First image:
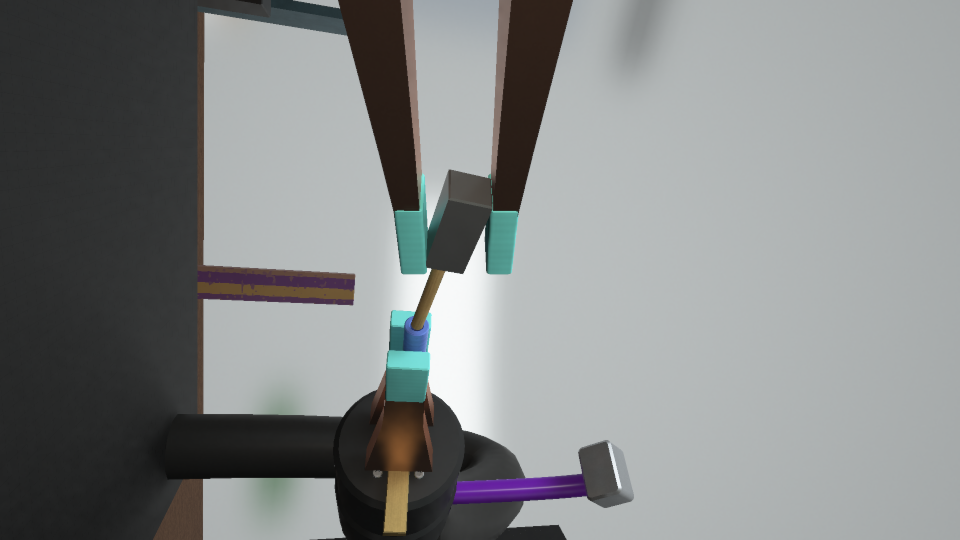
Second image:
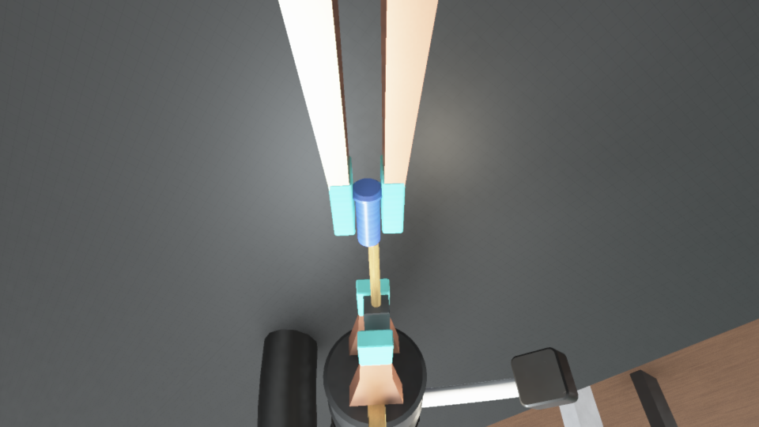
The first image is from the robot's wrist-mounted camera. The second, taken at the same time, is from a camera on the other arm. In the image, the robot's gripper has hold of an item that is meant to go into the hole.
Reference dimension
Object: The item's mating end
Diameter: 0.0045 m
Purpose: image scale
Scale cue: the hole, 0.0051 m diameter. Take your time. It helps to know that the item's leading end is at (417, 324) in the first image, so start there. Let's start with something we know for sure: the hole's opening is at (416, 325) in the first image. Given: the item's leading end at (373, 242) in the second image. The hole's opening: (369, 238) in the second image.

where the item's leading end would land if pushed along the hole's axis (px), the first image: (416, 328)
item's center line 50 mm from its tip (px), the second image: (376, 317)
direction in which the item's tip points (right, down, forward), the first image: [-0.30, 0.61, 0.74]
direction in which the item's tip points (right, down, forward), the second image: [-0.02, -0.78, -0.63]
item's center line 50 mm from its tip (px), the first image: (452, 234)

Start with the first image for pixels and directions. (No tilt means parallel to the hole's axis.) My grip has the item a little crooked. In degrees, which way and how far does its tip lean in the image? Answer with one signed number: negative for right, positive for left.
9°

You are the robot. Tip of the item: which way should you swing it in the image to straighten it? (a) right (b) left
a
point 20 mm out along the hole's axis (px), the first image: (420, 292)
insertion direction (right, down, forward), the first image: [-0.15, 0.63, 0.76]

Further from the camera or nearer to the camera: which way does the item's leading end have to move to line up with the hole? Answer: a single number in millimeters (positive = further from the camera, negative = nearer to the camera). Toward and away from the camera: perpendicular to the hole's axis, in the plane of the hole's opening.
1.7

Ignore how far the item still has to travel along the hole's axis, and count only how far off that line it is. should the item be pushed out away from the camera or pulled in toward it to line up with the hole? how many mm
pushed out away from the camera, 1.7 mm
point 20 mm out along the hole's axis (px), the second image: (370, 266)
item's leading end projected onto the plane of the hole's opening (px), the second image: (373, 238)
